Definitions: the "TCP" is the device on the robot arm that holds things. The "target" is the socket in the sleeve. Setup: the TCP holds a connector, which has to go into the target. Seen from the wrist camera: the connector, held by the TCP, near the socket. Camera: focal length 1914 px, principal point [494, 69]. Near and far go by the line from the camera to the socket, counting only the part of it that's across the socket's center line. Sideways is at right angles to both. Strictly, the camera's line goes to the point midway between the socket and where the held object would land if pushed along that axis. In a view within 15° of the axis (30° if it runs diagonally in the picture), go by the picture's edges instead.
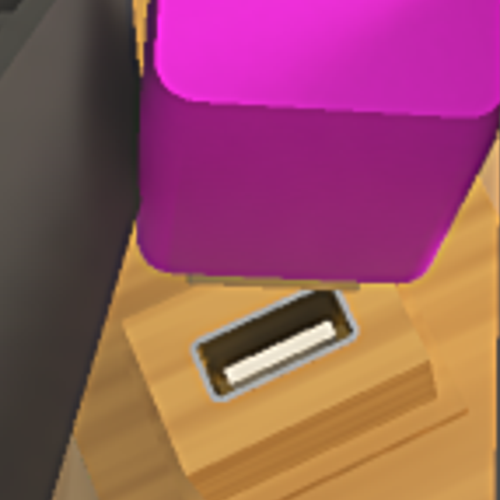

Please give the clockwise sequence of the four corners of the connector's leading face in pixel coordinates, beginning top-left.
[189, 222], [360, 231], [359, 292], [186, 285]
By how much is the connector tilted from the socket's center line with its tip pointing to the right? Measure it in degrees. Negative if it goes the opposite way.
-10
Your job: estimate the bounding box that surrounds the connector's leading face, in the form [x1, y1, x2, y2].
[186, 222, 360, 292]
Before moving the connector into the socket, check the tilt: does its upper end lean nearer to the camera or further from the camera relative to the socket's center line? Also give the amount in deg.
6° nearer
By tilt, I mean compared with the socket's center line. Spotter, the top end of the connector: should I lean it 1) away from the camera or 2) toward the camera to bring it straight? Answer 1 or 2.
1
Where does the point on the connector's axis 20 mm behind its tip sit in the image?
[298, 163]
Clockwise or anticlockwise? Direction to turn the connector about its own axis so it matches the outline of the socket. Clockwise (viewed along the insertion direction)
anticlockwise
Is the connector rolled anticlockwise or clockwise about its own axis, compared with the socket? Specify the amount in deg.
26° clockwise
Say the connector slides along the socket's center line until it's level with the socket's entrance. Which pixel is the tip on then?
[317, 364]
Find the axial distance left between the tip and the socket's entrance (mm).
28.2
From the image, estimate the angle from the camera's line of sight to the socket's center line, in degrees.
18
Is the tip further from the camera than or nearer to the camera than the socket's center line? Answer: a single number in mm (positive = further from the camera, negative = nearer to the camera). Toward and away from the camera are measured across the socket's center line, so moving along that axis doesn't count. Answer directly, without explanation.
-3.4
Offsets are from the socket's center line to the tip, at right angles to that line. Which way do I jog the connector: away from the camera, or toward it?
away
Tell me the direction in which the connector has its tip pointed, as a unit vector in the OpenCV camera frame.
[-0.18, 0.37, 0.91]
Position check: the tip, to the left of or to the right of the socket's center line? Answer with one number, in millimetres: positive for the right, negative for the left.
2.5
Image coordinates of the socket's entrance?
[274, 340]
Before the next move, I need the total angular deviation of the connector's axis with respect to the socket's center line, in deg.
12
